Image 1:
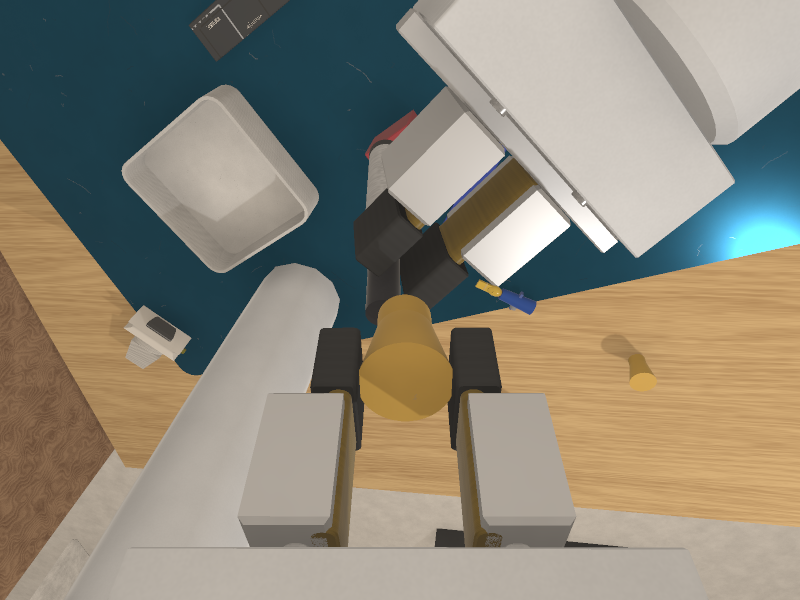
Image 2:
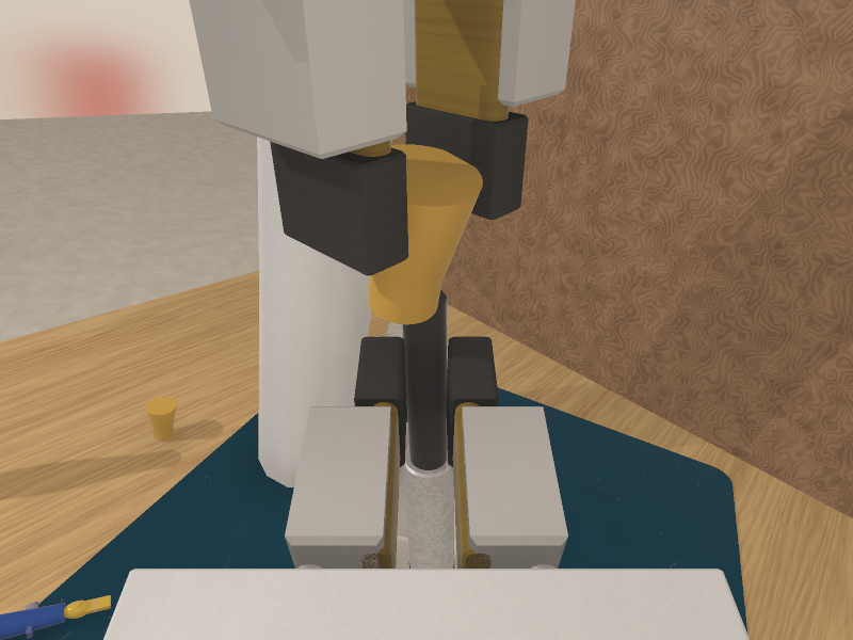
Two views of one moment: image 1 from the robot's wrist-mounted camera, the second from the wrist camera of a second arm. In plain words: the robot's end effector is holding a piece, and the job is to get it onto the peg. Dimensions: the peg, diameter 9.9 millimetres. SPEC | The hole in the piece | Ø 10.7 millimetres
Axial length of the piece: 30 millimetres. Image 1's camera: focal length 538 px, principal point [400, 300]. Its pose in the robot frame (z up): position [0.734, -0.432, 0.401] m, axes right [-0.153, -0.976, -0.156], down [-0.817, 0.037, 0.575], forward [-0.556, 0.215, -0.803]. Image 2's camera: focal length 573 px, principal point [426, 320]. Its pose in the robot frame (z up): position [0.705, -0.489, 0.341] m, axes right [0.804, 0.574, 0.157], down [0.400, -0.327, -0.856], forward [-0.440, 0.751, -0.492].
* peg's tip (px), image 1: [383, 313]
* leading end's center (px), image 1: [404, 317]
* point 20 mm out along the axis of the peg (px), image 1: [382, 366]
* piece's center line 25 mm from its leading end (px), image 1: [405, 371]
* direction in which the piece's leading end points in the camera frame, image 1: [0.00, -0.48, 0.88]
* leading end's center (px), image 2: [402, 301]
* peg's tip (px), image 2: [423, 298]
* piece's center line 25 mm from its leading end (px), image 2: [416, 196]
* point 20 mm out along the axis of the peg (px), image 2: [421, 211]
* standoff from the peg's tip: 2 mm
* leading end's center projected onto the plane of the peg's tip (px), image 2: [403, 308]
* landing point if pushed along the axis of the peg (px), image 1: [404, 313]
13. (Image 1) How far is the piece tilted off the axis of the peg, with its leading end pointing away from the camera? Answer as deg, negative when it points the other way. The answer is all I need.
12
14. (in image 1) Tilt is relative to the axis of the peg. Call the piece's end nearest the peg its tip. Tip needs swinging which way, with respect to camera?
Toward the camera.
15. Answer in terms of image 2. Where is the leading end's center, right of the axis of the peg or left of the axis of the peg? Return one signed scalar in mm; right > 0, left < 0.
-4
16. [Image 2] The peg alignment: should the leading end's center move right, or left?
right
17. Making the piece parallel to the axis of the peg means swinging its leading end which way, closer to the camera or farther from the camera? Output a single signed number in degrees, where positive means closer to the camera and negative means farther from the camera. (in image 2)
9
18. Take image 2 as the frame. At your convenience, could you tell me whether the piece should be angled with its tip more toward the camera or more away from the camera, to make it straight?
Toward
